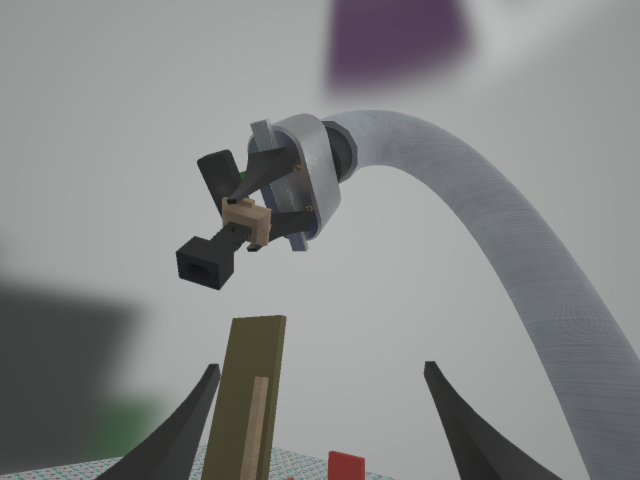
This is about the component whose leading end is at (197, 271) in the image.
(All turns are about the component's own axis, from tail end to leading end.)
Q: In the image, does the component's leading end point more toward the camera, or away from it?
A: toward
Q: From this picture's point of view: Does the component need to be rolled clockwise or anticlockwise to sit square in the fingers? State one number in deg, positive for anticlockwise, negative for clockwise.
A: 24
